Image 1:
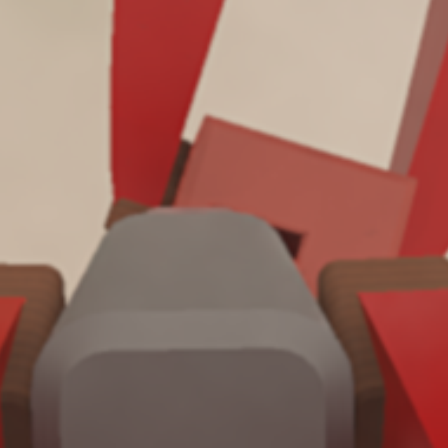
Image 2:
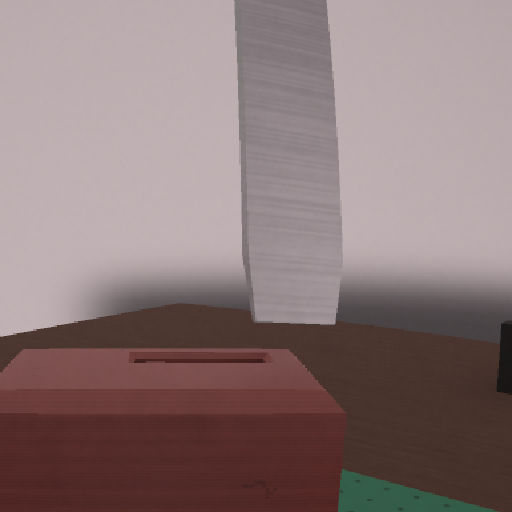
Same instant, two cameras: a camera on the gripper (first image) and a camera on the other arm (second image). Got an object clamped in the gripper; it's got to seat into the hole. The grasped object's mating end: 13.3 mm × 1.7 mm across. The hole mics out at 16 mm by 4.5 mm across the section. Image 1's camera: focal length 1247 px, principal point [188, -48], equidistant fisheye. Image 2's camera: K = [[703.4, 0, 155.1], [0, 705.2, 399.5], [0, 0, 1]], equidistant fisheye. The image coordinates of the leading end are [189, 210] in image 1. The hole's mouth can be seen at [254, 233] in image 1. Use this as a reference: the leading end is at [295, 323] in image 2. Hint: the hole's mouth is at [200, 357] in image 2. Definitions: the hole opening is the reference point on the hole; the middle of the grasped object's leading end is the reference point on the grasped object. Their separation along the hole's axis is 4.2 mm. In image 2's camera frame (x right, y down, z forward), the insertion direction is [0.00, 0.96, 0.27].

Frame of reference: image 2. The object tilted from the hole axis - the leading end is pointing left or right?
Right
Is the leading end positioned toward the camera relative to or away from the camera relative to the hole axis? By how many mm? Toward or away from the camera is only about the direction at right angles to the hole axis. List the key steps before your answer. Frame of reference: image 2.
Leading end at [295, 323], hole at [200, 357]
Gap along the axis ≈ 4.2 mm
Pushed straight in, it lands at [293, 357]
Its miss has a component of 2.9 px away from the camera
Scale that way ≈ 1.72 px/mm
Offset = 2.9 / 1.72 = 1.7 mm
So: 1.7 mm away
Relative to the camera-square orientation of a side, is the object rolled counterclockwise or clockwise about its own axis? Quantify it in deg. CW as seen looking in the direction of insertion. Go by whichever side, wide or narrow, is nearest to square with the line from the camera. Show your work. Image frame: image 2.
Across its leading end, its midline runs from [254, 321] to [333, 325]
Square to the camera, that would run from [249, 323] to [340, 323]
So it's rolled about 30° counterclockwise
So: 30° counterclockwise
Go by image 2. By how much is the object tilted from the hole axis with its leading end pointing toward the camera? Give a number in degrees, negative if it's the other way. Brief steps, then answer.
If it were straight, the object would be seen about 81° from end-on
It's seen about 94° from end-on
Its rear end leans 94 - 81 = 13° away from the camera, so its leading end points toward the camera
So: +13
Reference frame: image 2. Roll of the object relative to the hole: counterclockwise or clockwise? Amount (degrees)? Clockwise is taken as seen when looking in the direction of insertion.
18° counterclockwise
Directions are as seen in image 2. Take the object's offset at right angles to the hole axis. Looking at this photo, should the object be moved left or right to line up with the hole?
It should be moved left.
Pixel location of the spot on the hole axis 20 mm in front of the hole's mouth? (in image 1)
[271, 219]
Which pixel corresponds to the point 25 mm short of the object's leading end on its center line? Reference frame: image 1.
[190, 229]
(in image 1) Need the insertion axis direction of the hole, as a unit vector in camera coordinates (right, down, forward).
[-0.07, 0.32, 0.94]
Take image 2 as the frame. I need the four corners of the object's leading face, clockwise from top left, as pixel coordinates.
[252, 322], [256, 321], [335, 324], [331, 325]
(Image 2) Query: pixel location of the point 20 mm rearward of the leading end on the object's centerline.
[291, 164]
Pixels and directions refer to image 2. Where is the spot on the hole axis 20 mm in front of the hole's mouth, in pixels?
[202, 189]
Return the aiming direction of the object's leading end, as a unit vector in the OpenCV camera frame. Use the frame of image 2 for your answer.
[0.00, 1.00, 0.03]
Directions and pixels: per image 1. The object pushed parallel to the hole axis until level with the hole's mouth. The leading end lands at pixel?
[188, 213]
